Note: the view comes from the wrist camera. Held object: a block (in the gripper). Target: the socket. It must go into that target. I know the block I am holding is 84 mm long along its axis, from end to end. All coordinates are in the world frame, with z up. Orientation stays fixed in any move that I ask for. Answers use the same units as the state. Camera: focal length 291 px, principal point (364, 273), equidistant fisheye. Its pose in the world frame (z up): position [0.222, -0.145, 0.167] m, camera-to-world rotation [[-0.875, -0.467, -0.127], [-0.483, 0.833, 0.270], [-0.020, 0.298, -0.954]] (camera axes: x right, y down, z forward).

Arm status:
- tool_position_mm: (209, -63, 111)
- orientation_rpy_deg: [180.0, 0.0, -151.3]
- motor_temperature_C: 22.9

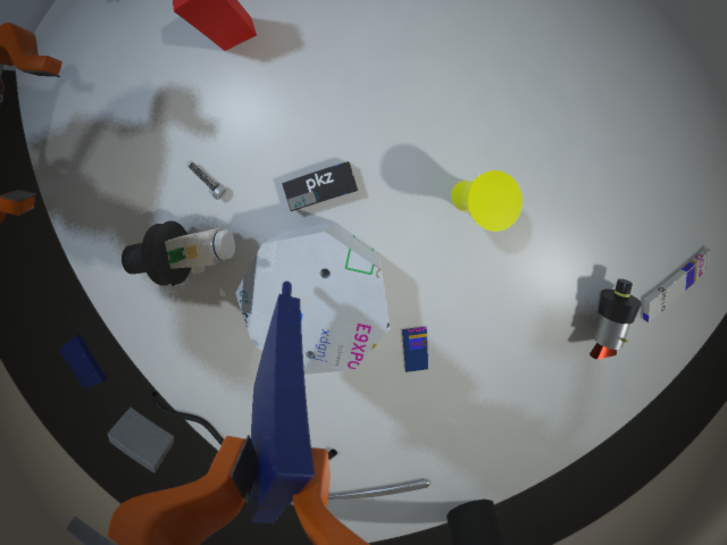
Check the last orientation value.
[180.0, 0.0, -151.3]
